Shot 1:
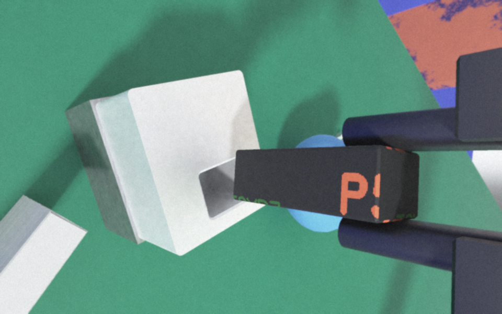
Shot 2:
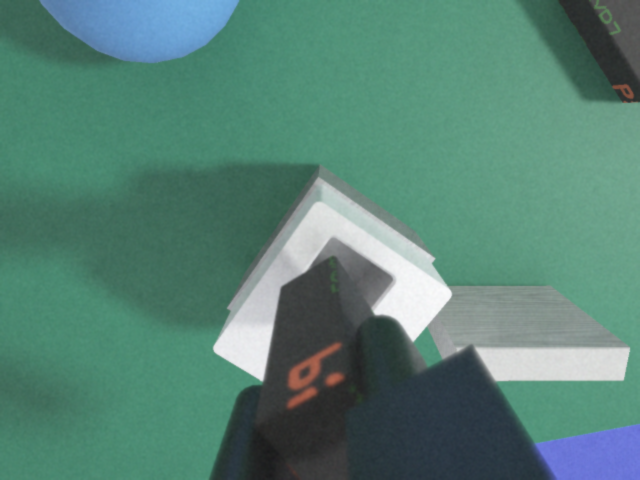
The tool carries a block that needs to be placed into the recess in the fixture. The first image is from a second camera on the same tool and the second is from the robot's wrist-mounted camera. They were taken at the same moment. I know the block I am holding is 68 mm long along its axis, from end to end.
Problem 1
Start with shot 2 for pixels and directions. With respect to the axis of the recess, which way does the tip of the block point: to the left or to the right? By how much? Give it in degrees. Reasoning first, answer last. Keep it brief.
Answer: Tip at (329, 302)
50 mm back along its center line: (334, 393)
If it were straight, that would be at (330, 388)
The difference has a component of 4.1 px to the right
At about 4.14 px/mm, that's 4.1 / 4.14 = 1.0 mm
Its rear end leans asin(1.0 / 50) = 1° that way, so its tip points to the left
Final answer: 1° left
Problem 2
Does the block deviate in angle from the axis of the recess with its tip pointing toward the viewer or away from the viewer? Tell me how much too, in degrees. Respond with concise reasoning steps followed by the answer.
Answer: If it were straight, the block would be seen about 24° from end-on
It's seen about 26° from end-on
Its rear end leans 26 - 24 = 2° away from the viewer, so its tip points toward the viewer
Final answer: 2° toward
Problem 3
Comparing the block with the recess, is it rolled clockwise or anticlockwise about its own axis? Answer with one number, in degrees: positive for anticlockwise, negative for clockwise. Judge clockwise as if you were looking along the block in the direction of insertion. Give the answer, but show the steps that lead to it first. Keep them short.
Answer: Across its tip, its midline runs from (303, 317) to (355, 287)
Matched to the recess, that would run from (311, 325) to (347, 279)
So it's rolled about 22° clockwise
Final answer: -22
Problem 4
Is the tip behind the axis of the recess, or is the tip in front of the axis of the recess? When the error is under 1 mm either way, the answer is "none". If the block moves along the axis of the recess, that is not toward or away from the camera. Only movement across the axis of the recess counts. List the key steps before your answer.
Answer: Shot 2: tip at (329, 302), recess at (346, 281)
Shot 1: tip at (257, 175), recess at (228, 185)
Let g be the gap along the axis, d the offset away from shot 2's camera, and s the offset to the right in shot 2
s ≈ -6.7 mm
In shot 2 it looks 6.6 mm out along the axis: 0.37 g + 0.93 d + 0.05 s = 6.6
In shot 1 it looks 13.4 mm out along the axis: 0.63 g - 0.7 d - 0.33 s = 13.4
Solving: g = 18.1 mm, d = 0.3 mm
Final answer: none
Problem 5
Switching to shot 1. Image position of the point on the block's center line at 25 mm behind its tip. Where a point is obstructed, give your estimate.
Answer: (297, 178)
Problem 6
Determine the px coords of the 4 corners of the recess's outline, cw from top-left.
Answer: (199, 174), (243, 155), (253, 195), (211, 219)
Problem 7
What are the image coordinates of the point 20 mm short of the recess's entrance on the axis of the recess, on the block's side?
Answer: (255, 188)
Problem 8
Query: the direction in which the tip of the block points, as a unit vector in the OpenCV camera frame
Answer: [-0.65, 0.00, 0.76]
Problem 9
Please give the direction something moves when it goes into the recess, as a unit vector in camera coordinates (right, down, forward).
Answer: [-0.68, 0.00, 0.73]
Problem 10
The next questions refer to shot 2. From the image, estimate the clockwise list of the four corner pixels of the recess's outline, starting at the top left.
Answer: (332, 236), (395, 279), (359, 324), (297, 284)
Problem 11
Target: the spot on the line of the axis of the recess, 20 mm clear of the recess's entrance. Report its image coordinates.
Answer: (348, 302)
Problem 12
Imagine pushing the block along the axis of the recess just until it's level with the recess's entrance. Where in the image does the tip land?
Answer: (328, 283)
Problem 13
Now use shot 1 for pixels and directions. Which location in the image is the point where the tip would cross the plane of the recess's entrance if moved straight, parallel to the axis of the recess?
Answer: (233, 174)
